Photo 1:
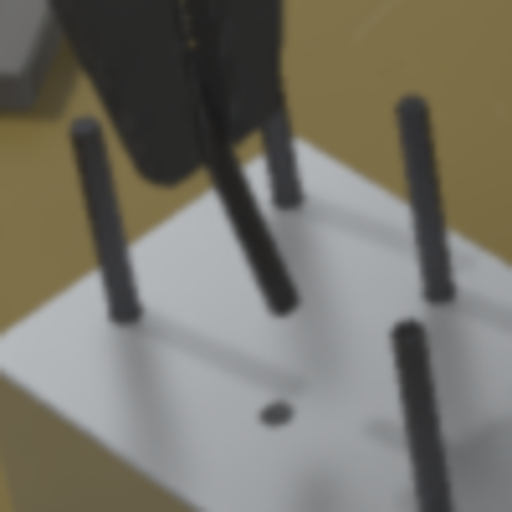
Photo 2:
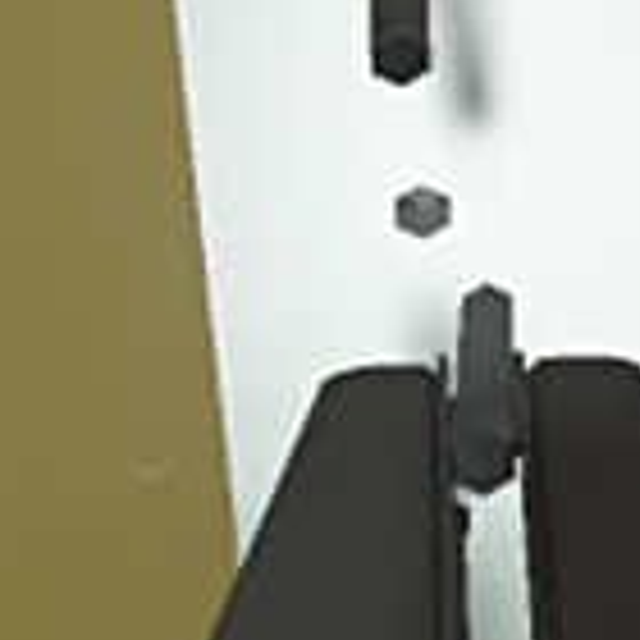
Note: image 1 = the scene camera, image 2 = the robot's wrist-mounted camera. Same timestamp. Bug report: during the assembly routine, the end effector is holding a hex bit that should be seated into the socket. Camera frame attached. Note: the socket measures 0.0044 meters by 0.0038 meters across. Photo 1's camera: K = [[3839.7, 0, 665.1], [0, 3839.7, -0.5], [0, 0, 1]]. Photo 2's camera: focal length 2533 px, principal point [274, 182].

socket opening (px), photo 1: [276, 413]
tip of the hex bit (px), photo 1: [286, 309]
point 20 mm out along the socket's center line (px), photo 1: [252, 286]
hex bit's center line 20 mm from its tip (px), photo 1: [221, 162]
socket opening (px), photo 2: [422, 212]
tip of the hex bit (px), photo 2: [488, 309]
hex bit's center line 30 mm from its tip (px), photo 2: [483, 440]
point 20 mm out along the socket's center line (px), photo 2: [425, 372]
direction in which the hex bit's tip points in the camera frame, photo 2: [0.09, -0.19, 0.98]
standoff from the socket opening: 13 mm
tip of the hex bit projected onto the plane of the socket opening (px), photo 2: [481, 207]
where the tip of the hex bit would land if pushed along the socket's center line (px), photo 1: [301, 393]
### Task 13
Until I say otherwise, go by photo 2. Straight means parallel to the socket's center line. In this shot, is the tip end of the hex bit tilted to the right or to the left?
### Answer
It's tilted to the right.
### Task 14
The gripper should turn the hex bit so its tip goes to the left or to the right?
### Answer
So the tip goes to the left.
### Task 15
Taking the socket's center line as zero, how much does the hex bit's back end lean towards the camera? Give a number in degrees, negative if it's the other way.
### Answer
19
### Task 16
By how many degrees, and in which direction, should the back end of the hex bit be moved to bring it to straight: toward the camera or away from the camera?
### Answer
19°, away from the camera
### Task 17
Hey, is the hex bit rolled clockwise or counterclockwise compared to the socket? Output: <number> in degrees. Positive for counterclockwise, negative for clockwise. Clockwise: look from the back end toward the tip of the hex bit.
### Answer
0
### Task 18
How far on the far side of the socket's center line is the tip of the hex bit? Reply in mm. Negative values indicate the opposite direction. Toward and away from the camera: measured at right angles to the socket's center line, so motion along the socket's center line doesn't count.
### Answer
0
